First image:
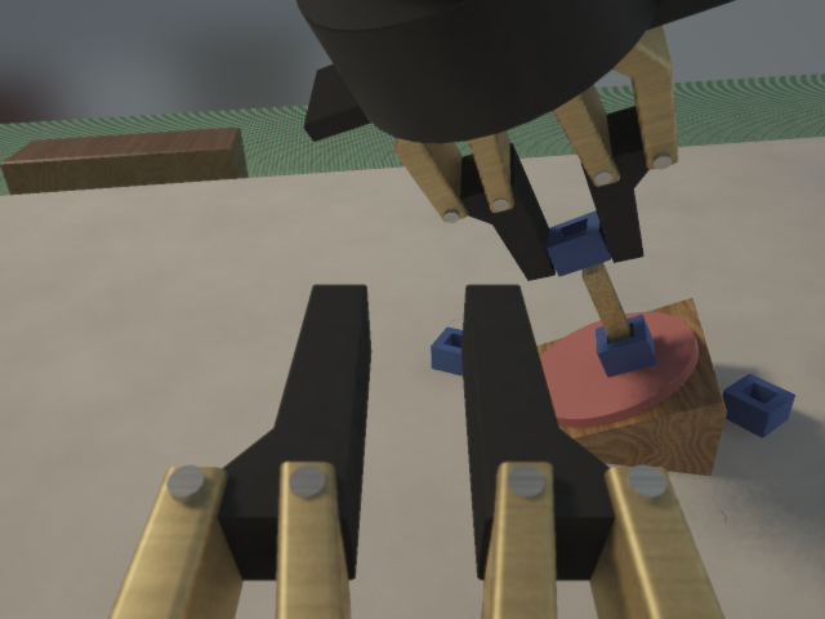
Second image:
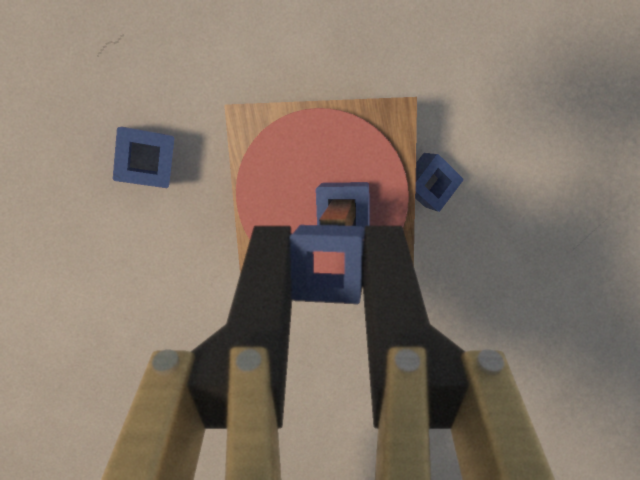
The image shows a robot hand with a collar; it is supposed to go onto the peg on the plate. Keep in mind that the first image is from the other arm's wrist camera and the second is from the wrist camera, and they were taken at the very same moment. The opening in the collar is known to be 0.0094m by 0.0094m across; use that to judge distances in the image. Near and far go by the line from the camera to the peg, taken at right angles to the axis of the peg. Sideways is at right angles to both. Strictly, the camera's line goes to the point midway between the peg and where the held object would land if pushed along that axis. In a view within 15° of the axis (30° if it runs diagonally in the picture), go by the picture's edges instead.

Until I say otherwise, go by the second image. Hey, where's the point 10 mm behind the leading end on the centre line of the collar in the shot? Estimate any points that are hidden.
(325, 268)

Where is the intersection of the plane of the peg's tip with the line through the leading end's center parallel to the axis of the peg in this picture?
(333, 249)

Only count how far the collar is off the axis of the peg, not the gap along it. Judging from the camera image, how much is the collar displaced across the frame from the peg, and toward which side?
2.4 mm toward the right

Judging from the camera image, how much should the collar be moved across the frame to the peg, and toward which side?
2.4 mm toward the left

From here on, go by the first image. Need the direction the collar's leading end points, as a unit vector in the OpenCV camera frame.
[0.46, 0.81, 0.36]

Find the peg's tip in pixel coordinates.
(592, 269)

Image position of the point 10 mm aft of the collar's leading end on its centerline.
(574, 231)

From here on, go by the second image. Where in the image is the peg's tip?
(332, 232)

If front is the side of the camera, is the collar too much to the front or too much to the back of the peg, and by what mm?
Too much to the back, 4.6 mm.

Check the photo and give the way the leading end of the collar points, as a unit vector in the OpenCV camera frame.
[0.13, -0.28, 0.95]

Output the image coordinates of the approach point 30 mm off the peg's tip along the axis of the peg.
(316, 265)

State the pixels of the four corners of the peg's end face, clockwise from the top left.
(319, 219), (345, 219), (345, 244), (320, 244)

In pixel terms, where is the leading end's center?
(330, 256)

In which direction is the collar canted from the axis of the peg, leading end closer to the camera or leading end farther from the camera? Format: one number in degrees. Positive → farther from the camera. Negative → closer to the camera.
0

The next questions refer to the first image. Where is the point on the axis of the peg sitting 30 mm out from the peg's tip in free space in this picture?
(559, 191)

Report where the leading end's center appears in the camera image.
(585, 257)

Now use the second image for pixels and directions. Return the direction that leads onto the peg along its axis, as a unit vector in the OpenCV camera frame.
[0.13, -0.28, 0.95]

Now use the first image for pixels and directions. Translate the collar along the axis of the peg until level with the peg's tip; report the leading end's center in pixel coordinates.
(593, 275)

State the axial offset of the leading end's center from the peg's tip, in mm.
7.1

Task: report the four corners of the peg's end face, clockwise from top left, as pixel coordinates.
(582, 268), (602, 260), (603, 270), (582, 277)

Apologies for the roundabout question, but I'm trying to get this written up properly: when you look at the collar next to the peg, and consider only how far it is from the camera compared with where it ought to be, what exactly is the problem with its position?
It's too close to the camera

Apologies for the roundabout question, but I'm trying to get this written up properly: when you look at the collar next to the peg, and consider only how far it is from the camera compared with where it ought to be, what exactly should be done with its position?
Move it farther from the camera
